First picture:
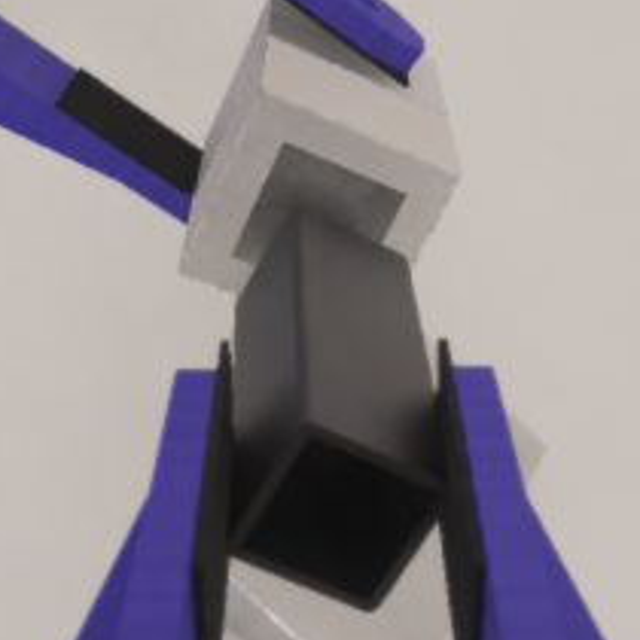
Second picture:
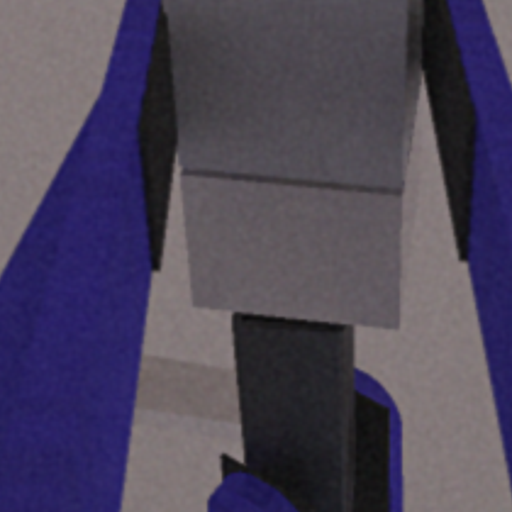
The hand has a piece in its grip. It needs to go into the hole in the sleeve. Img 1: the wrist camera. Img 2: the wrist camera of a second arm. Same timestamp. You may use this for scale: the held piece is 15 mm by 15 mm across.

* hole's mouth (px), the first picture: (318, 225)
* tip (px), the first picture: (321, 285)
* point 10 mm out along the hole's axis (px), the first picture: (318, 260)
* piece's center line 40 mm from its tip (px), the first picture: (336, 478)
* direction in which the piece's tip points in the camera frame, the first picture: [-0.06, -0.46, 0.88]
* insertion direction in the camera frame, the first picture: [-0.03, -0.45, 0.89]
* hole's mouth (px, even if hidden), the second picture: (313, 248)
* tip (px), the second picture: (294, 286)
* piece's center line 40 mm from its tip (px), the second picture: (303, 470)
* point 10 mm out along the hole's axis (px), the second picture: (314, 304)
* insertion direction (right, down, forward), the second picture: [-0.01, -0.86, -0.51]
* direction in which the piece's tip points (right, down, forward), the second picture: [-0.01, -0.84, -0.54]
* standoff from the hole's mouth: 8.9 mm
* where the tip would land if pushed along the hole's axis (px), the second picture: (292, 236)
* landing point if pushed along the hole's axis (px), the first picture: (321, 253)

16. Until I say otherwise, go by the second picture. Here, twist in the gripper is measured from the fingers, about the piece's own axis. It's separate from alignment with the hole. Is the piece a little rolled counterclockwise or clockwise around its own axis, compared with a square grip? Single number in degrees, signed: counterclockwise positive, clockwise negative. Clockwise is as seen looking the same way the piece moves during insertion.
-29

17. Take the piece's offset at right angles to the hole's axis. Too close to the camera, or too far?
Too far.

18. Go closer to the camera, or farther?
Closer.

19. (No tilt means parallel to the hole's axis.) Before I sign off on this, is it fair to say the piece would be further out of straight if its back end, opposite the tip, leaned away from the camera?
Yes

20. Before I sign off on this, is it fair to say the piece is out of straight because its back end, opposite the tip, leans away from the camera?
Yes
